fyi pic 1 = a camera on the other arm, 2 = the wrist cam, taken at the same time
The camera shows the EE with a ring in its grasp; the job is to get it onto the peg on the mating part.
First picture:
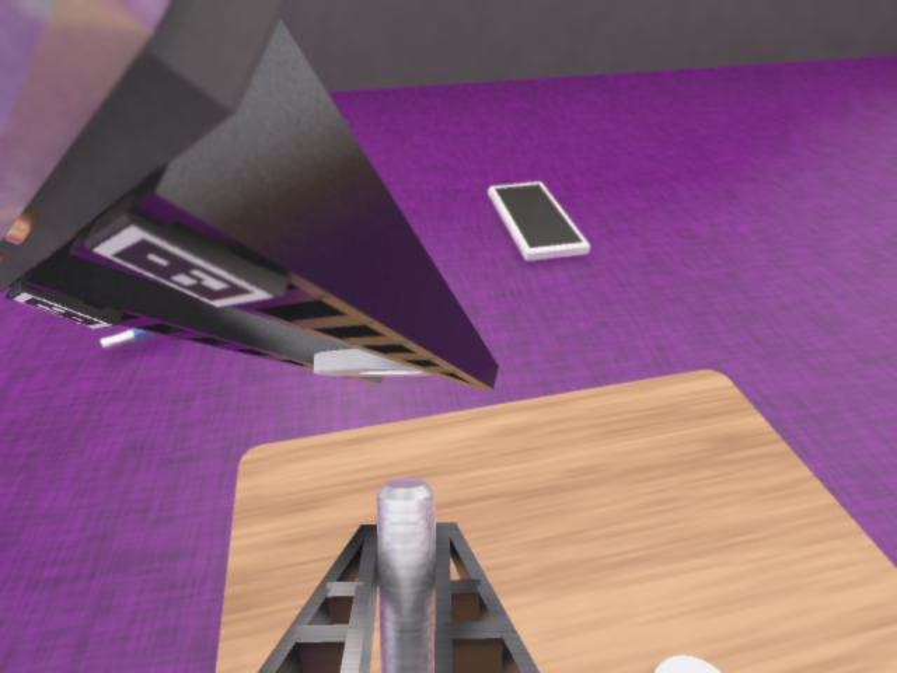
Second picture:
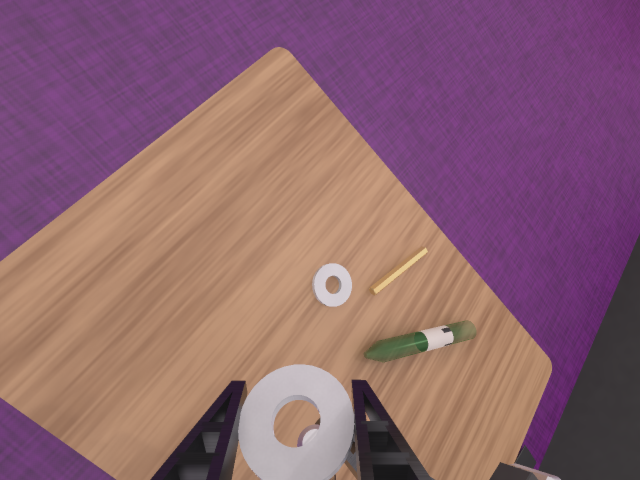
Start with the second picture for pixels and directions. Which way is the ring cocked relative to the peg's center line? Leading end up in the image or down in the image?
down
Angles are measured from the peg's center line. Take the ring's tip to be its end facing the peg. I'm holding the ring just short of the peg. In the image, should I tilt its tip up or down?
Up
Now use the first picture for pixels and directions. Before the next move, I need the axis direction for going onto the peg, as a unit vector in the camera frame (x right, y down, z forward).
[0.03, 1.00, -0.03]
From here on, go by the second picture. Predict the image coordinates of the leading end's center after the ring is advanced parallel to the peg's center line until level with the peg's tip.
x=302, y=442
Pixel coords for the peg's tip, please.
x=315, y=442
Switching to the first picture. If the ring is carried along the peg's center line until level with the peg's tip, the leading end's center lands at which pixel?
x=393, y=479
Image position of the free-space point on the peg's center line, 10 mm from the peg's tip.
x=404, y=438
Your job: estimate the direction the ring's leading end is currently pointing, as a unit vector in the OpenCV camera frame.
[0.02, 0.99, -0.14]
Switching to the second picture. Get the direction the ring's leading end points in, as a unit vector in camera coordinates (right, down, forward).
[0.10, 0.70, 0.71]
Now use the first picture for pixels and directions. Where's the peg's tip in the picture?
x=405, y=483
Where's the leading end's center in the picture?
x=390, y=372
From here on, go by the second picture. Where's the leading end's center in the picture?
x=297, y=424
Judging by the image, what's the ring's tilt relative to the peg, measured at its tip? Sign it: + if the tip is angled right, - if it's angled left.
4°
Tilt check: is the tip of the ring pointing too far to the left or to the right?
right
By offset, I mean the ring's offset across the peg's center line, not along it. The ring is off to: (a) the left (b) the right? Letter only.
a
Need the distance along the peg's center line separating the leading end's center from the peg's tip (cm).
2.4 cm
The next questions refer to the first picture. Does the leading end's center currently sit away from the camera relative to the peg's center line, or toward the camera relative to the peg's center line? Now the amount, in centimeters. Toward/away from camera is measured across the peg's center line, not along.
away, 0.3 cm
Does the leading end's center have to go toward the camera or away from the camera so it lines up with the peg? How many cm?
toward, 0.3 cm
